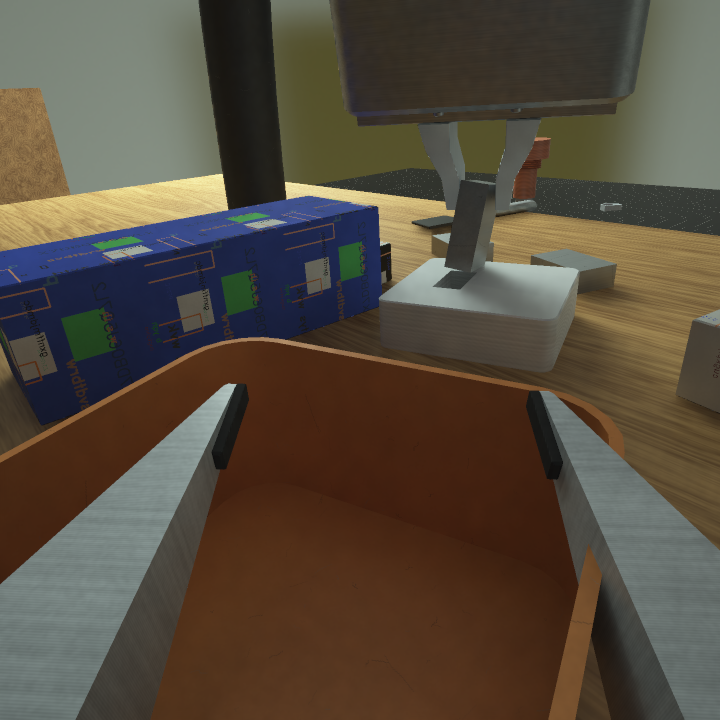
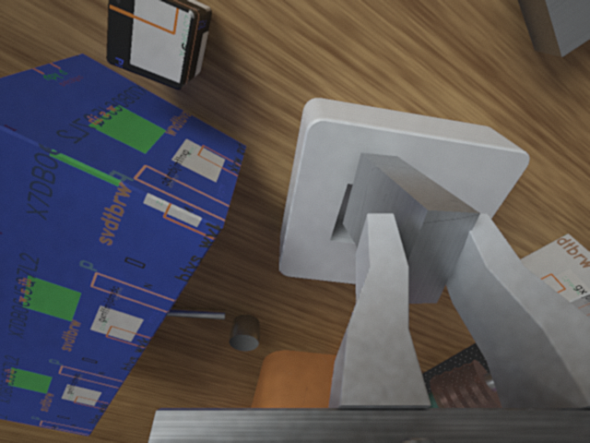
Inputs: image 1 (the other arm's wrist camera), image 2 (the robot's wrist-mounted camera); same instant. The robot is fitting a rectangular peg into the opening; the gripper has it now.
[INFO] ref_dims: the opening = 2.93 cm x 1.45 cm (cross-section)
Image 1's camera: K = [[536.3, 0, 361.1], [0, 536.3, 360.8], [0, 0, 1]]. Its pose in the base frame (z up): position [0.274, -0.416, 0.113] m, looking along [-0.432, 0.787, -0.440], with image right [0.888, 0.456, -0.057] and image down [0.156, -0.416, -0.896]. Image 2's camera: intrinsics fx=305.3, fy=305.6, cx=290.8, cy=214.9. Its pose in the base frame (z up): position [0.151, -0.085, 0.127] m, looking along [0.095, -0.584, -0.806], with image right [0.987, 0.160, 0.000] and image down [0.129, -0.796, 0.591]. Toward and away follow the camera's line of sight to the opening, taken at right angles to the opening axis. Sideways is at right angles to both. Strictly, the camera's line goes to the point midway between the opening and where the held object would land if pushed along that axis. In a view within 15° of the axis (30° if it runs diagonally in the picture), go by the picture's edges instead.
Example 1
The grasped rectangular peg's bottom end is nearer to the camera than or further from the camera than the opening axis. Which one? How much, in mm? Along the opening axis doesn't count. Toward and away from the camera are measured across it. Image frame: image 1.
further, 13.5 mm
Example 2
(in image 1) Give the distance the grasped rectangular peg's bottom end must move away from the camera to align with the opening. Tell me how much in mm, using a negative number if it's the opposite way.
-13.5
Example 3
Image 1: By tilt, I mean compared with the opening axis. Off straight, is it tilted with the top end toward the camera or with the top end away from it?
Top away
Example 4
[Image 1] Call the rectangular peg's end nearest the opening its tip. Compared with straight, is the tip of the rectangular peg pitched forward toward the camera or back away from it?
The tip is pitched forward toward the camera.
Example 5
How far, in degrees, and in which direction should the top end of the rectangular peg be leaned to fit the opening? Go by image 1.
10.0° to the left
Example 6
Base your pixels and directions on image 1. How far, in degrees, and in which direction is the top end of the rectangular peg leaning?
10.0° to the right
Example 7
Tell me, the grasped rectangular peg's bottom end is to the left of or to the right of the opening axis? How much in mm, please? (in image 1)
right, 4.9 mm
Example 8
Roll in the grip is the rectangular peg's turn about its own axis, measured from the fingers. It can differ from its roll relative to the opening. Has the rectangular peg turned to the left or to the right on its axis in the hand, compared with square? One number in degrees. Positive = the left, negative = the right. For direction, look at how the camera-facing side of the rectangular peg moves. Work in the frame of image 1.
8.3
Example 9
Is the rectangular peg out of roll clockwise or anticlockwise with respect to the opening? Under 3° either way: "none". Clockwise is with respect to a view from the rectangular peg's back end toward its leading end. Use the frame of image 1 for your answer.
none
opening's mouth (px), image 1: (455, 279)
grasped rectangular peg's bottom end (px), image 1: (465, 266)
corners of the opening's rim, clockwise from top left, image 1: (432, 286), (451, 270), (476, 272), (460, 289)
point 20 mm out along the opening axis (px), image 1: (456, 241)
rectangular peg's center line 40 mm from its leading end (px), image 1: (481, 189)
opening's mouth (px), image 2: (355, 216)
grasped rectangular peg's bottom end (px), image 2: (368, 191)
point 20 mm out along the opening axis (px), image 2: (364, 248)
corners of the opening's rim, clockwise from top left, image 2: (347, 183), (383, 188), (361, 244), (329, 240)
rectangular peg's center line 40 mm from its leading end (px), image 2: (425, 253)
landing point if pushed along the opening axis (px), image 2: (367, 187)
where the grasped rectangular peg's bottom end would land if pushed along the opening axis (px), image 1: (464, 271)
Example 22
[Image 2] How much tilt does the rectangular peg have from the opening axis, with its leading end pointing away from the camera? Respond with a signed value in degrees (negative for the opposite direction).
3.1
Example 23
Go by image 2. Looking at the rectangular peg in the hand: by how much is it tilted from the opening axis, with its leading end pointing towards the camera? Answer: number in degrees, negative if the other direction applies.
-3.1
